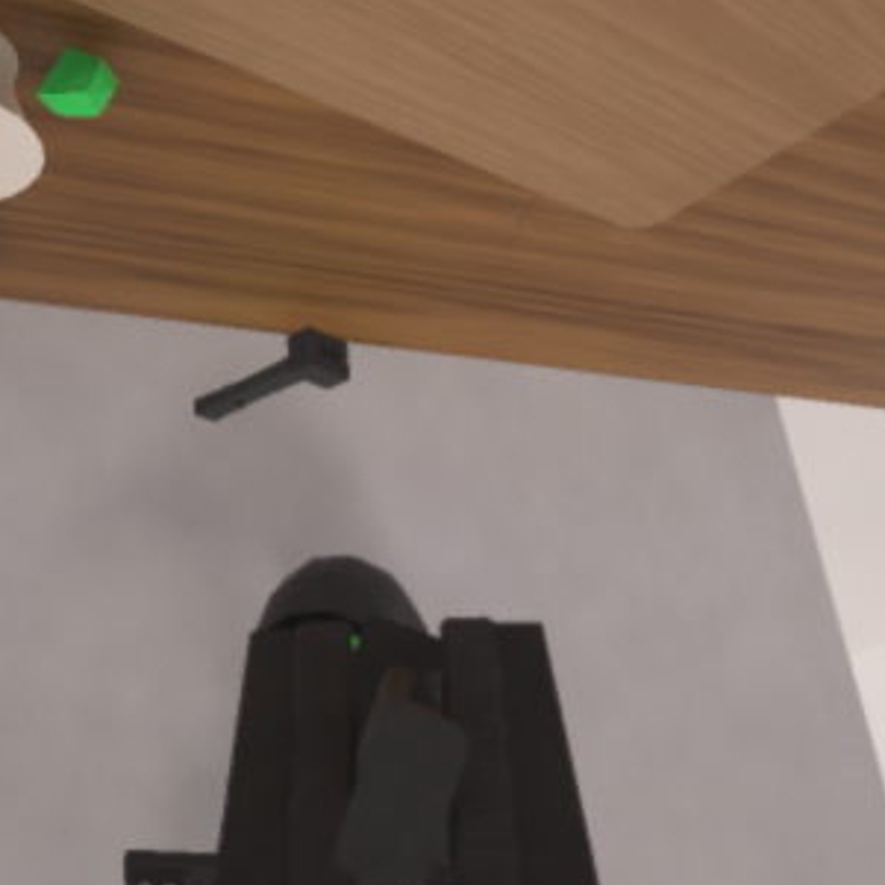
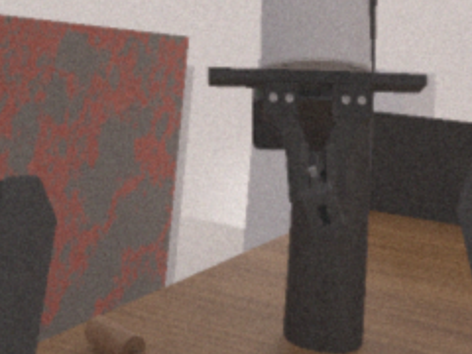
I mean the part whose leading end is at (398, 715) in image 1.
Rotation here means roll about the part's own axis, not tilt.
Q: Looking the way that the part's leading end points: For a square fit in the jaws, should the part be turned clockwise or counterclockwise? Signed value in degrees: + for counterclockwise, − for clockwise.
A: +21.7
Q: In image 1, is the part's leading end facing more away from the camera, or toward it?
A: away
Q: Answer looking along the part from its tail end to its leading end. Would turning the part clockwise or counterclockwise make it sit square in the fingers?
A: counterclockwise
